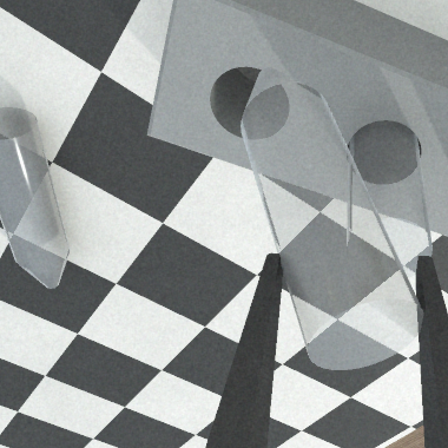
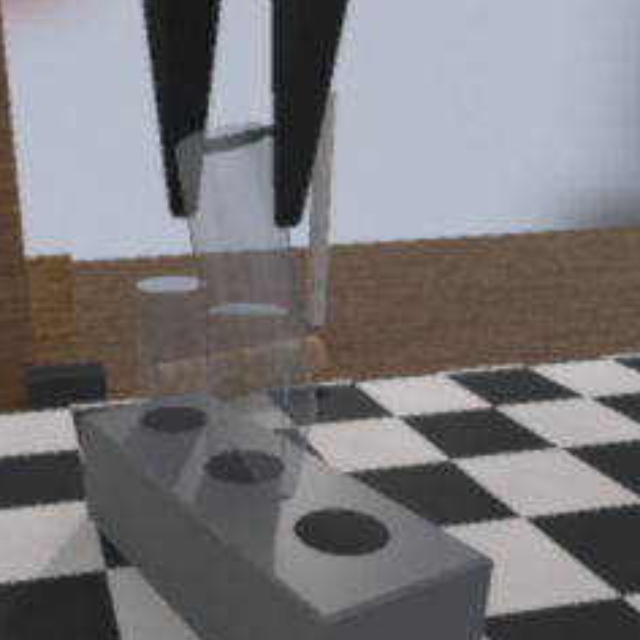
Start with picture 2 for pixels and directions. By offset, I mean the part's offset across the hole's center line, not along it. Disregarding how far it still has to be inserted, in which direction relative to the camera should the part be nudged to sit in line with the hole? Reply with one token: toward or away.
away
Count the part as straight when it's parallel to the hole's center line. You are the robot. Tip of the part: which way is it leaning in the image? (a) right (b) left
a
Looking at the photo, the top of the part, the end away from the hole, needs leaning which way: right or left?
right
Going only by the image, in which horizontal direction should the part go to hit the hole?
Rightward
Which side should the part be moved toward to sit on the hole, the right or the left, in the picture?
right
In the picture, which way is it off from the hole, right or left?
left
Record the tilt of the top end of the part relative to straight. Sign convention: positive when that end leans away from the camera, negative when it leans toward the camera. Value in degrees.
16°
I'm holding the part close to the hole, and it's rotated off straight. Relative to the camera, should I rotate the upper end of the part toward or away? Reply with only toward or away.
toward
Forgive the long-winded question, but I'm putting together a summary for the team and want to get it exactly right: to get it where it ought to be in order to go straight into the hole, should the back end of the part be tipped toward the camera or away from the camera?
Toward
